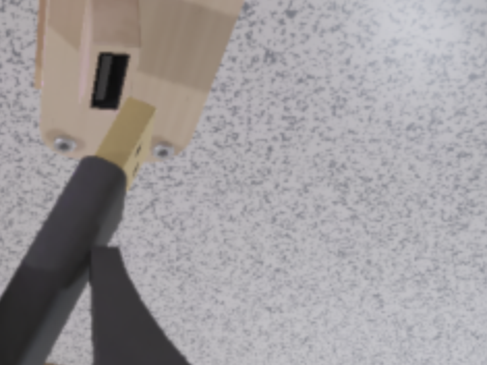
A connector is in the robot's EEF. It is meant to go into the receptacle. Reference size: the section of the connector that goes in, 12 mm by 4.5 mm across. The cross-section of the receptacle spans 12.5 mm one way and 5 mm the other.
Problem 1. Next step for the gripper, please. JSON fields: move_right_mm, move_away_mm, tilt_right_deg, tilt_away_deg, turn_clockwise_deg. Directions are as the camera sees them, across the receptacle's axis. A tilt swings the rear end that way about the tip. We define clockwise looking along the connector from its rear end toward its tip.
{"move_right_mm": -4.4, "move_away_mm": 1.3, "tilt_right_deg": 27, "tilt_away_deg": -4, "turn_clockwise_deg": 4}

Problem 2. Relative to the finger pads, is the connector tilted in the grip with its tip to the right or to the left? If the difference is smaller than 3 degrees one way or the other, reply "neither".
Right

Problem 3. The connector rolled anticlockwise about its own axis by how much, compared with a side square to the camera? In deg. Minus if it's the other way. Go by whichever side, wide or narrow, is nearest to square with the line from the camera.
12

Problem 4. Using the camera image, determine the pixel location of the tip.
(139, 125)

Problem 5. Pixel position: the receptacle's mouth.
(109, 82)

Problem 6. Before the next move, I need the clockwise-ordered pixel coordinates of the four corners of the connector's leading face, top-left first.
(128, 94), (157, 106), (149, 152), (123, 142)

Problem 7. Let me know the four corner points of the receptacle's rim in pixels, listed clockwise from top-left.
(98, 51), (130, 53), (118, 110), (89, 108)

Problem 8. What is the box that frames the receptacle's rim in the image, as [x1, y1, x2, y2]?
[89, 51, 130, 110]

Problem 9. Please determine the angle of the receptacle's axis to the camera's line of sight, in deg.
45

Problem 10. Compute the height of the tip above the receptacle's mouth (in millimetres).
10.6

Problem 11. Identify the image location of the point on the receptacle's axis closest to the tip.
(110, 133)

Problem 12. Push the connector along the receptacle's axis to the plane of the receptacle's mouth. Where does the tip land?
(136, 74)

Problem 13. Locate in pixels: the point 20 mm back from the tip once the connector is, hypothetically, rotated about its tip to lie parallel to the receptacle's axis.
(145, 237)
